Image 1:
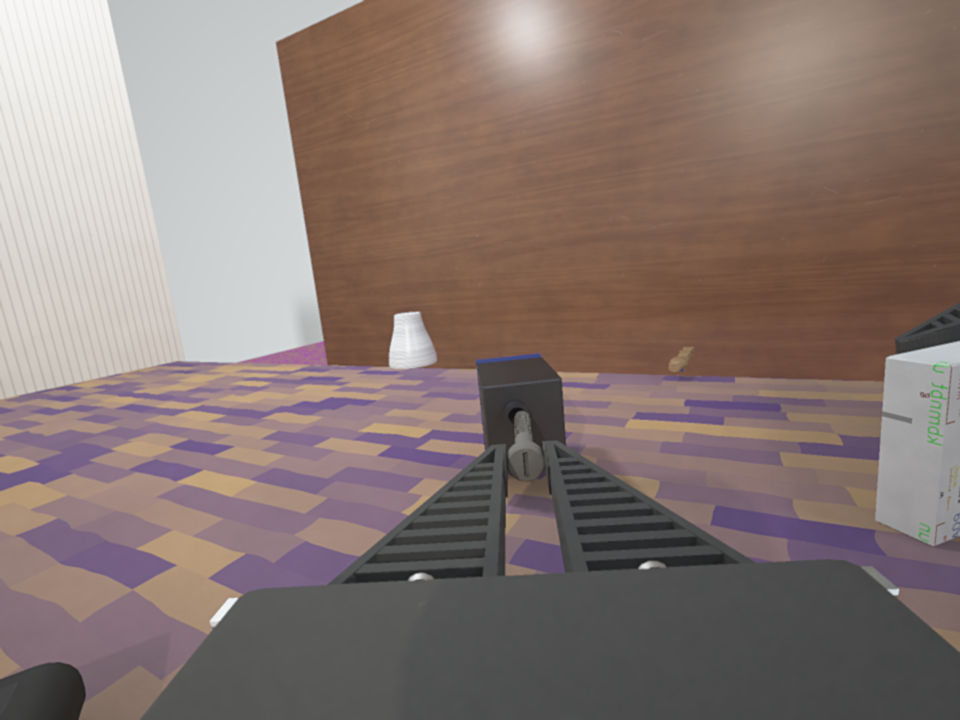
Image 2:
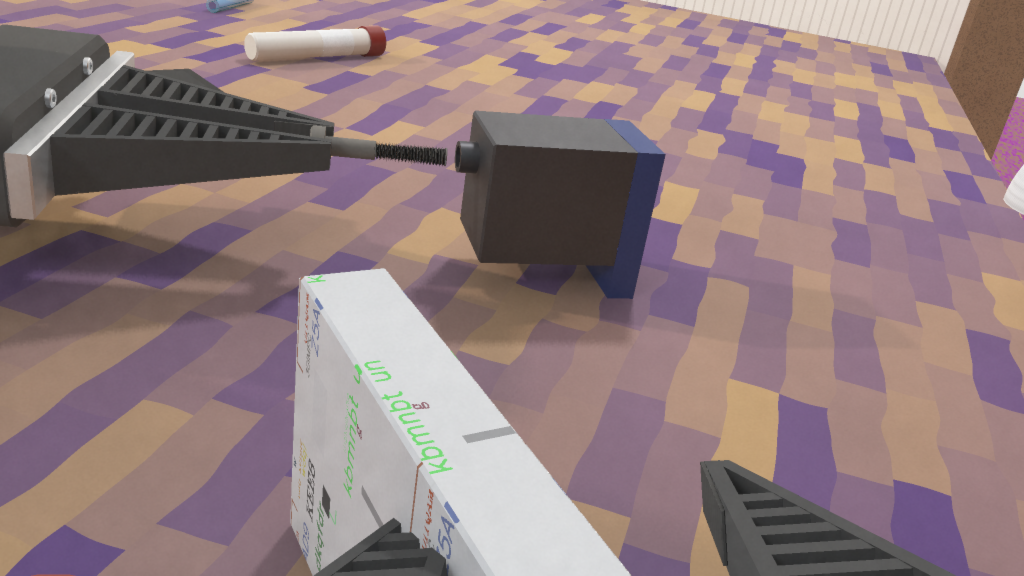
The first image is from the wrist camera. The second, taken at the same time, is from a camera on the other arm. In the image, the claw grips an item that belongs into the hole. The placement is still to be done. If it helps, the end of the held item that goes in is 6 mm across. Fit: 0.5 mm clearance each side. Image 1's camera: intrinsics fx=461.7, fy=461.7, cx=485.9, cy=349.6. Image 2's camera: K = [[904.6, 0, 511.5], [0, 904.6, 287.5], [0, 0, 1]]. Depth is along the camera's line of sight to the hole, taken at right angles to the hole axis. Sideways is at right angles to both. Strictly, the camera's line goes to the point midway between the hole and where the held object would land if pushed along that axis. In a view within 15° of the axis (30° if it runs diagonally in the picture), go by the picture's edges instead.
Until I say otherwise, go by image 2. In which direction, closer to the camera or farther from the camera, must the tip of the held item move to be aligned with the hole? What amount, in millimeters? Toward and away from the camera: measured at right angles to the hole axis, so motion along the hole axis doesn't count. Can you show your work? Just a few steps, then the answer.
Image 2: tip at (446, 157), hole at (457, 156)
Image 1: tip at (522, 418), hole at (517, 415)
Let g be the gap along the axis, d the offset away from image 2's camera, and s the offset downward in image 2
s ≈ 0.4 mm
In image 2 it looks 3.6 mm out along the axis: 0.98 g + 0.2 d = 3.6
In image 1 it looks 1.4 mm across the axis (right is positive): -1.0 d + 0.06 s = 1.4
Solving: g = 4.0 mm, d = -1.4 mm
Answer: 1.4 mm farther
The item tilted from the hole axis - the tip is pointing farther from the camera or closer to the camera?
Closer
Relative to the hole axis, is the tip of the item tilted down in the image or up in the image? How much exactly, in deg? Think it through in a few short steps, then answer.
Tip at (446, 157)
30 mm back along its center line: (348, 147)
If it were straight, that would be at (348, 151)
The difference has a component of 4.1 px up in the image
At about 3.34 px/mm, that's 4.1 / 3.34 = 1.2 mm
Its tail end leans asin(1.2 / 30) = 2° that way, so its tip points down in the image
Answer: 2° down
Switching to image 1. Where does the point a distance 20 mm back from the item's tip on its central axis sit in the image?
(523, 437)
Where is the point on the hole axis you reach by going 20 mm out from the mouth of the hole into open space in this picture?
(524, 434)
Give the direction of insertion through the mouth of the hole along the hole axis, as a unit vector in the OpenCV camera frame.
[-0.06, -0.18, 0.98]
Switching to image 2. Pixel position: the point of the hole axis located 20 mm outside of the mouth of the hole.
(393, 153)
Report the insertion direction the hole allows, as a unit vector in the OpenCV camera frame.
[0.96, 0.01, 0.27]
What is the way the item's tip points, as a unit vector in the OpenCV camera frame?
[0.98, 0.07, 0.17]
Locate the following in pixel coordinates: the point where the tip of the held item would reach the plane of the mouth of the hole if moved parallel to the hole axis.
(458, 157)
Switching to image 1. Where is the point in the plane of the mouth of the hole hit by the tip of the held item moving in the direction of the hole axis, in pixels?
(520, 415)
